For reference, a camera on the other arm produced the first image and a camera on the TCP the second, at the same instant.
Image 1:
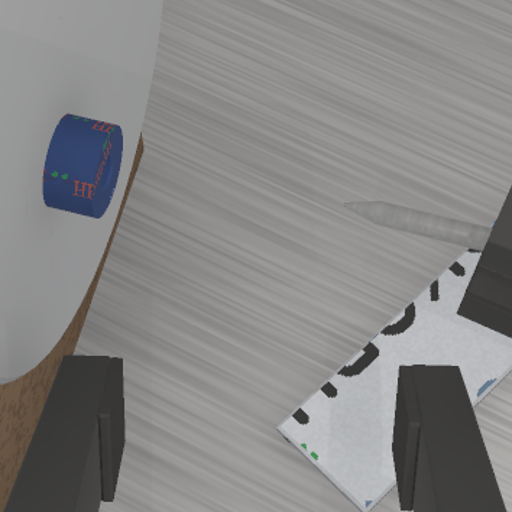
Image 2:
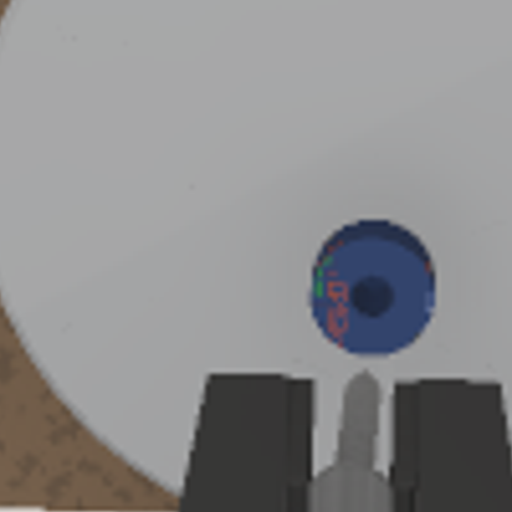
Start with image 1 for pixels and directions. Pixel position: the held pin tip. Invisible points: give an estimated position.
(343, 204)
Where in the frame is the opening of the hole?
(107, 172)
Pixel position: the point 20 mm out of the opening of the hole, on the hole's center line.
(265, 209)
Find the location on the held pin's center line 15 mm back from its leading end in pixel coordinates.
(466, 234)
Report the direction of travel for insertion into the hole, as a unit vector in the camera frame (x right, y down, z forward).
[-0.96, -0.24, 0.12]
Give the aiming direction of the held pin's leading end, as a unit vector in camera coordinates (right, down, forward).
[-0.96, -0.26, 0.15]
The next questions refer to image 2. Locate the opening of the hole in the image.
(372, 298)
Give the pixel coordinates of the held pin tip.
(364, 372)
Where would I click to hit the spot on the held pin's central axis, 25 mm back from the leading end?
(350, 501)
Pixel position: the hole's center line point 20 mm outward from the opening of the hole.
(368, 370)
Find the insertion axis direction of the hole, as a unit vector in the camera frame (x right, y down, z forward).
[0.05, -0.32, 0.95]
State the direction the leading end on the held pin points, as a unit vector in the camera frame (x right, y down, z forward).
[0.07, -0.34, 0.94]
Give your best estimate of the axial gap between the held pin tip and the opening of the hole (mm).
29 mm
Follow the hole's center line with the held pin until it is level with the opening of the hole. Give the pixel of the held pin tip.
(371, 266)
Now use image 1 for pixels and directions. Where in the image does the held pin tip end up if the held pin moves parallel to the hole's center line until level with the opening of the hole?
(115, 150)
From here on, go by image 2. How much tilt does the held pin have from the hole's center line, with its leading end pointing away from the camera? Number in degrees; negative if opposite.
-1
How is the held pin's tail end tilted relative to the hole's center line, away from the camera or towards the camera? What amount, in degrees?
away, 1°
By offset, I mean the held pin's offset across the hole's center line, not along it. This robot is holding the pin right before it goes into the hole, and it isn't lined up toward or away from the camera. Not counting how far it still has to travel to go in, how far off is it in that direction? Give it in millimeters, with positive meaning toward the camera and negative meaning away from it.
+3 mm
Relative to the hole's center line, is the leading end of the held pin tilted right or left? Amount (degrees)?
right, 1°
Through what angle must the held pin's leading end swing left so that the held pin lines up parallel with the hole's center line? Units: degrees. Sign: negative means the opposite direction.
+1
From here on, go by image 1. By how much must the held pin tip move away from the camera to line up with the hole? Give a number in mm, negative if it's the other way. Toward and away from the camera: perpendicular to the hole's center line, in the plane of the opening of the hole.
-1
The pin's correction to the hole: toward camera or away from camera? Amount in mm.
Toward camera, 1 mm.
